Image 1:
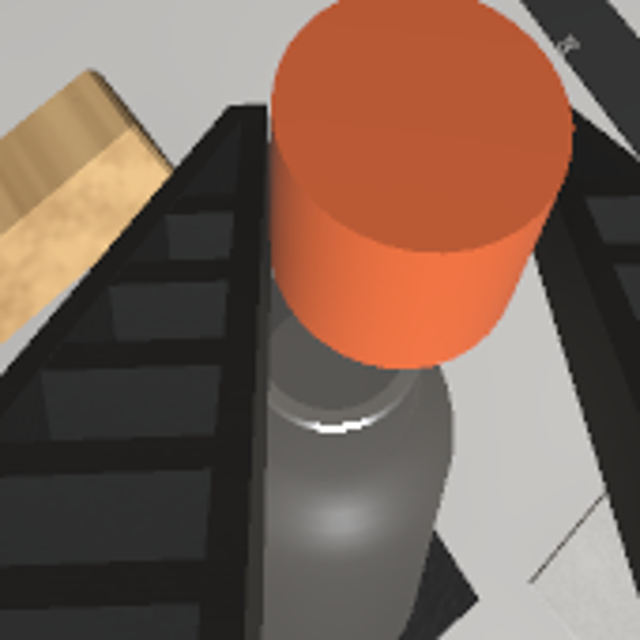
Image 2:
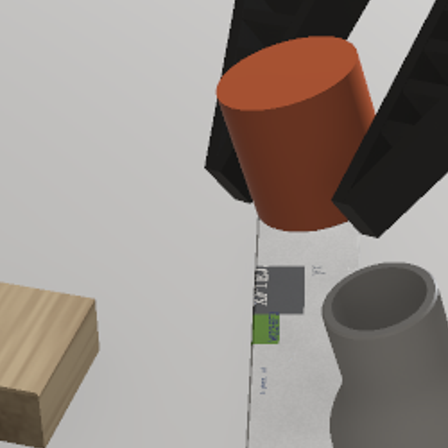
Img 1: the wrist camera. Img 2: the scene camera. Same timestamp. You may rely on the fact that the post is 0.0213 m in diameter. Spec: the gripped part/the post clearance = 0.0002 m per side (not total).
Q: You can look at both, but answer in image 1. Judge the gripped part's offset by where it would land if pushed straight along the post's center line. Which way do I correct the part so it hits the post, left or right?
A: left

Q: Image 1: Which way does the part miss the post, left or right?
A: right

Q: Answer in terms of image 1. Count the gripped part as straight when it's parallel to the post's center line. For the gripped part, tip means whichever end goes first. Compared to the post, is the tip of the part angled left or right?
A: Left.

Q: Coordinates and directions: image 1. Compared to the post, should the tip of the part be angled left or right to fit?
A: Right.

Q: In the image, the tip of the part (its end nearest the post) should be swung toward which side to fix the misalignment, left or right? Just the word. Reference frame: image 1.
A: right

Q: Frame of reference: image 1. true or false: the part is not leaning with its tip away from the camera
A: false

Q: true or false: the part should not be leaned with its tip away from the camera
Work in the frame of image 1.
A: true

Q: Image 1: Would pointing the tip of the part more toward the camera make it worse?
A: No
